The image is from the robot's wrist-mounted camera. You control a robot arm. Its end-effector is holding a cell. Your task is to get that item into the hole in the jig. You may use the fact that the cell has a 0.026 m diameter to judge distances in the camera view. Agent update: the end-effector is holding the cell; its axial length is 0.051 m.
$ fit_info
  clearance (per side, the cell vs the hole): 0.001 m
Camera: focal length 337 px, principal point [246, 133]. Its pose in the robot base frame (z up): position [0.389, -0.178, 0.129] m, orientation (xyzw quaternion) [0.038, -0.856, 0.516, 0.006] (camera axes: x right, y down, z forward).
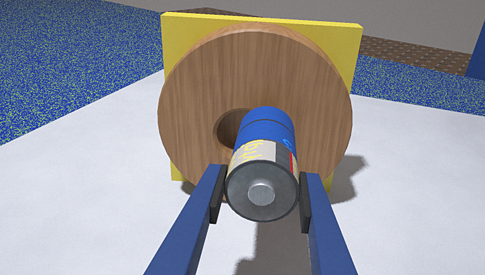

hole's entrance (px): [243, 136]
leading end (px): [266, 131]
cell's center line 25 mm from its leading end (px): [264, 157]
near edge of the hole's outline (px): [244, 111]
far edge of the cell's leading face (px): [264, 155]
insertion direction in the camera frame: [0.06, -0.46, 0.88]
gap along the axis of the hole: 11.9 mm
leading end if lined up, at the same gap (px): [241, 147]
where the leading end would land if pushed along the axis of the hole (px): [266, 120]
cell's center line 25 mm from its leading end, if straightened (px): [266, 159]
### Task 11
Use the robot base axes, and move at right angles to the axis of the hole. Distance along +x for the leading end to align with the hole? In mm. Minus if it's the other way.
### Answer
11.7
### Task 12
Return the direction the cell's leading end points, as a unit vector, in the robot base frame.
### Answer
[-0.03, -1.00, -0.04]
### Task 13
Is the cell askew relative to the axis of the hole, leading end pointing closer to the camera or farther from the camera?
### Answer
farther
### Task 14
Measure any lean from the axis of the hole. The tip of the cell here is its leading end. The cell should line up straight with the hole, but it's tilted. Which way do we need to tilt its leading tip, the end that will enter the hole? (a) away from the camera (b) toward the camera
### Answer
b
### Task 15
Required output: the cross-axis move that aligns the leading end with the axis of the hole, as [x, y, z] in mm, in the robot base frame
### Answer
[11.7, 0.0, -9.9]
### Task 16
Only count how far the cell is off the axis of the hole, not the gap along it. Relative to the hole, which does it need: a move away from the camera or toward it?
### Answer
away
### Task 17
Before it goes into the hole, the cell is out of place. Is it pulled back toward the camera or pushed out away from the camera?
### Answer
Pulled back
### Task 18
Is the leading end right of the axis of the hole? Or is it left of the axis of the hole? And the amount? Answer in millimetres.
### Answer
11.5 mm right
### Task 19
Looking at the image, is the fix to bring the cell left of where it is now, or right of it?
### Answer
The fix is to bring it left.
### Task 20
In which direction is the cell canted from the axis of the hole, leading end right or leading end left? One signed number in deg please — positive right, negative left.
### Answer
2
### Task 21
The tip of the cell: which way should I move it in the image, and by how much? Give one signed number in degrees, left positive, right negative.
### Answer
2°
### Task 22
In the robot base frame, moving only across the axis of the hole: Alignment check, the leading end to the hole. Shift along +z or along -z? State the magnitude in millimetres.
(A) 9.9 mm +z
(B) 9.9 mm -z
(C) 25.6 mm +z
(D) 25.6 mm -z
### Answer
B
